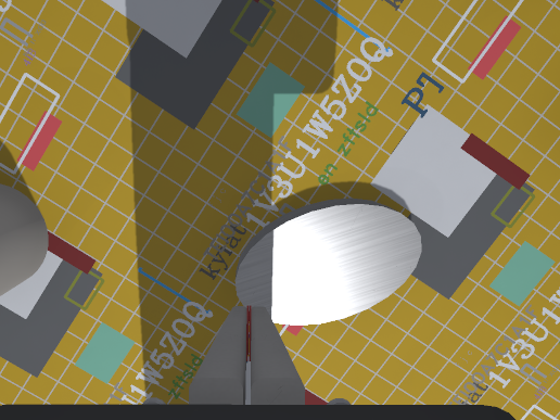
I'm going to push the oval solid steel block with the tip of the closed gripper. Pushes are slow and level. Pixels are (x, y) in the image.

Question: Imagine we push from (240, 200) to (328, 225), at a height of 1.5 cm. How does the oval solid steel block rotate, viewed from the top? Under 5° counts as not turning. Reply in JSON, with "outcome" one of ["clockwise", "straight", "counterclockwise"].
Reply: {"outcome": "clockwise"}
